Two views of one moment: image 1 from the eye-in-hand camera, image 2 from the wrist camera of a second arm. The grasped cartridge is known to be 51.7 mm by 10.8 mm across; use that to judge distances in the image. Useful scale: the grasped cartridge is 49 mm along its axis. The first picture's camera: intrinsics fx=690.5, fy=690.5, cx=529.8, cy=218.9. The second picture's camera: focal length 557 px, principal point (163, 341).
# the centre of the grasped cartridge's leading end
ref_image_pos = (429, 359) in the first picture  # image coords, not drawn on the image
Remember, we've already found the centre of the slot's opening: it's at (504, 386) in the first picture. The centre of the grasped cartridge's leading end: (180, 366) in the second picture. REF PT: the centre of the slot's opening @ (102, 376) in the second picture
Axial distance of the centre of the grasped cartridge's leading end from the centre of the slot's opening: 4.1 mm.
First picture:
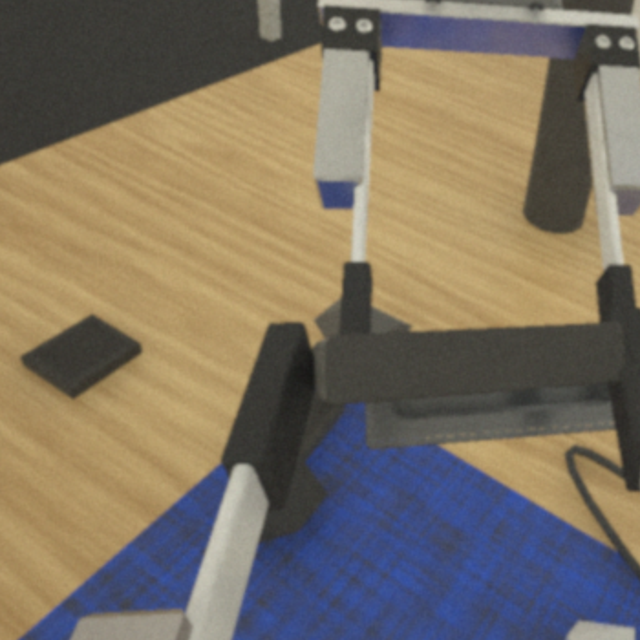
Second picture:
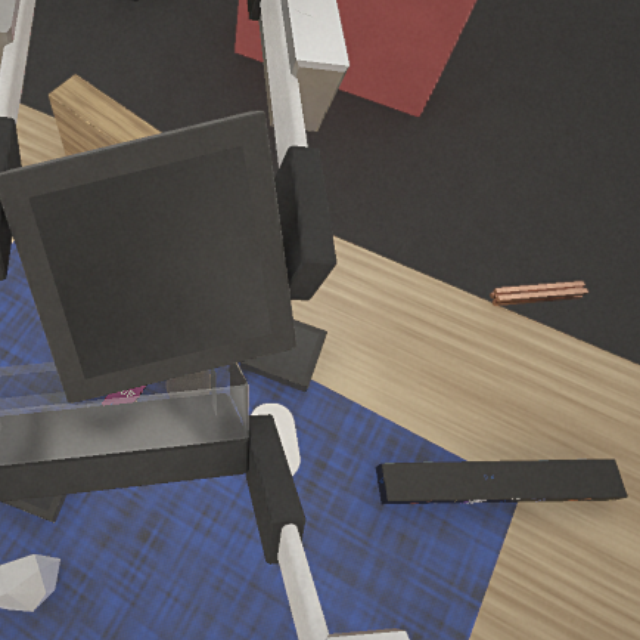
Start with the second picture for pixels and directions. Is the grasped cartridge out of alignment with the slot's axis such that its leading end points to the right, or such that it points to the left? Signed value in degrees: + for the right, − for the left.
9

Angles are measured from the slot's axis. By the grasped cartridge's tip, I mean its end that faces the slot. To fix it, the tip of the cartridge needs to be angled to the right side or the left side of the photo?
It needs to be angled to the left side.

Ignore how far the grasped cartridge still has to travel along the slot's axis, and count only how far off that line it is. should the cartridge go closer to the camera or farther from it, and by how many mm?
farther from the camera, 7 mm

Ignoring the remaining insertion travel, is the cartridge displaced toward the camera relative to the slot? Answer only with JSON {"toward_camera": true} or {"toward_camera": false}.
{"toward_camera": true}
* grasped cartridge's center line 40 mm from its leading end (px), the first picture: (473, 360)
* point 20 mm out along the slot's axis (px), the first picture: (518, 392)
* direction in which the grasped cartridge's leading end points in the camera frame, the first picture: [-0.33, 0.18, 0.93]
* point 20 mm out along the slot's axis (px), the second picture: (93, 296)
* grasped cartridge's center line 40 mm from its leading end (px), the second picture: (138, 188)
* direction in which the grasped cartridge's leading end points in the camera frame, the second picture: [0.22, 0.90, 0.39]
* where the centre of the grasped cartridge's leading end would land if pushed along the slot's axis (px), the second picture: (181, 383)
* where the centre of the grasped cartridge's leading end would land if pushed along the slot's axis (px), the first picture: (428, 358)

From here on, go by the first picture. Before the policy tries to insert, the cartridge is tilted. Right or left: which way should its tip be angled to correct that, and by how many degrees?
Right, 9 degrees

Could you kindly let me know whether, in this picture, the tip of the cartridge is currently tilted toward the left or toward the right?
The tip is tilted toward the left.
